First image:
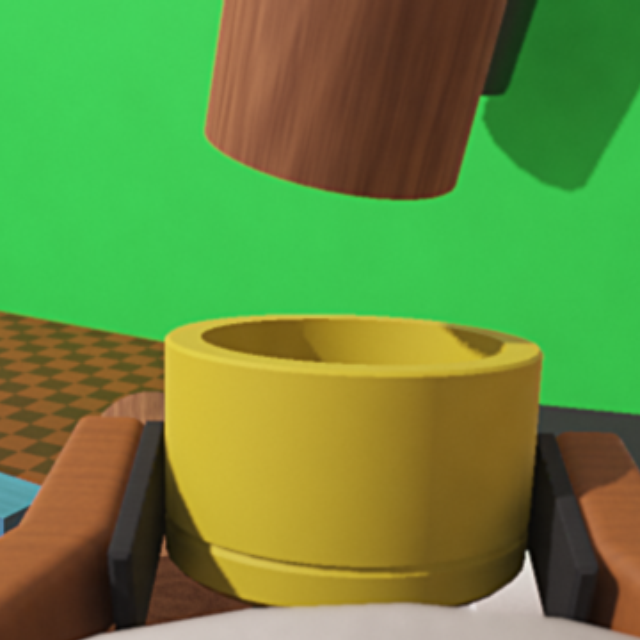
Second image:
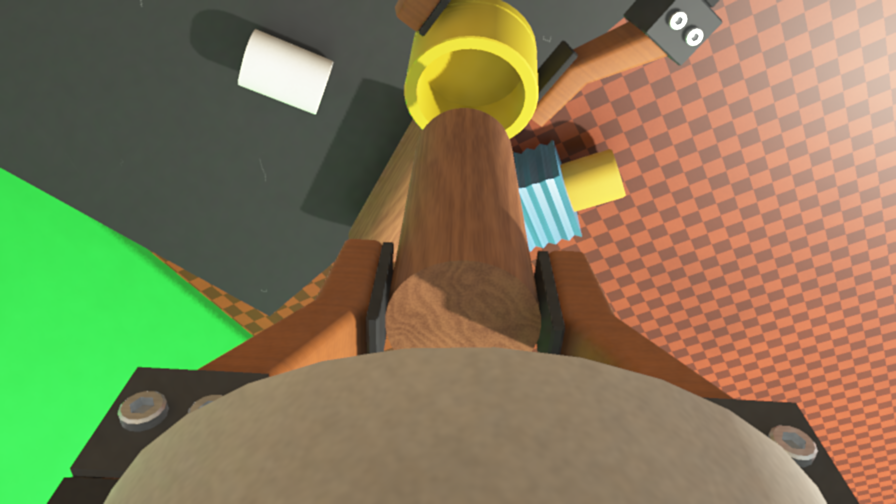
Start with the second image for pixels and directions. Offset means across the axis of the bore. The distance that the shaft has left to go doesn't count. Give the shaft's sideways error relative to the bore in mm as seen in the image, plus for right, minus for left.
-1 mm

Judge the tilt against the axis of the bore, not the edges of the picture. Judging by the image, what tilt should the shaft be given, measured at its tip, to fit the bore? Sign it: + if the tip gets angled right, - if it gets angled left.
2°

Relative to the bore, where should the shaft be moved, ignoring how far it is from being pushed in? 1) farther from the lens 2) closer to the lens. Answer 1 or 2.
2

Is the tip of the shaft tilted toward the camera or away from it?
away

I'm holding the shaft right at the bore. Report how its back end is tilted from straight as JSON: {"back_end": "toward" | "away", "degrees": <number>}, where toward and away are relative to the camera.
{"back_end": "toward", "degrees": 19}
